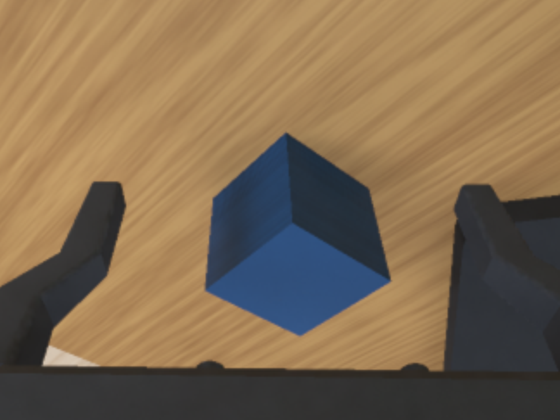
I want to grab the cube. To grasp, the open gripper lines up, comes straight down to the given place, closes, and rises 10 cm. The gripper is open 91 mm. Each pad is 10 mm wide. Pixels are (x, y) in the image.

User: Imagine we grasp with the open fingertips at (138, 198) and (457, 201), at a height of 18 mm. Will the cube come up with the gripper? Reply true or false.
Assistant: false
